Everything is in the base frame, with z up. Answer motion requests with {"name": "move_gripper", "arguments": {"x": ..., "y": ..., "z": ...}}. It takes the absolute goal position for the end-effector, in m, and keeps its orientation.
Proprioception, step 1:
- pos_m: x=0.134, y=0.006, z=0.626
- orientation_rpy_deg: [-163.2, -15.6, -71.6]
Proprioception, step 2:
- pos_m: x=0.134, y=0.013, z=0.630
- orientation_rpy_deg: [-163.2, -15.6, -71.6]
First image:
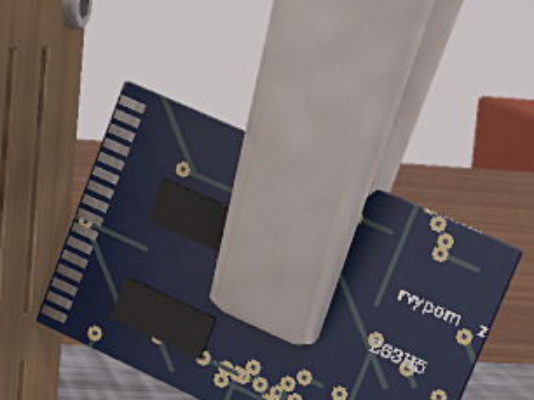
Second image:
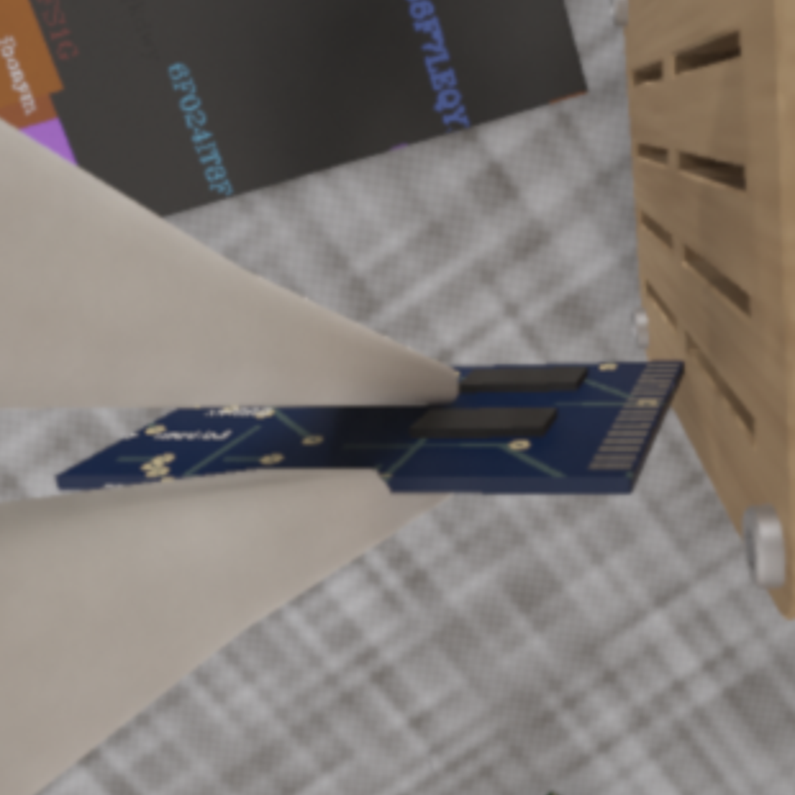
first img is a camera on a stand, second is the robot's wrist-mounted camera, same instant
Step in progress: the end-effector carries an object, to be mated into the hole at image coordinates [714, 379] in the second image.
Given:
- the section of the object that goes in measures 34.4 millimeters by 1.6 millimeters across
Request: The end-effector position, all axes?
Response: x=0.134, y=0.013, z=0.630
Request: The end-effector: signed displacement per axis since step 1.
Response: x=0.000, y=0.007, z=0.004
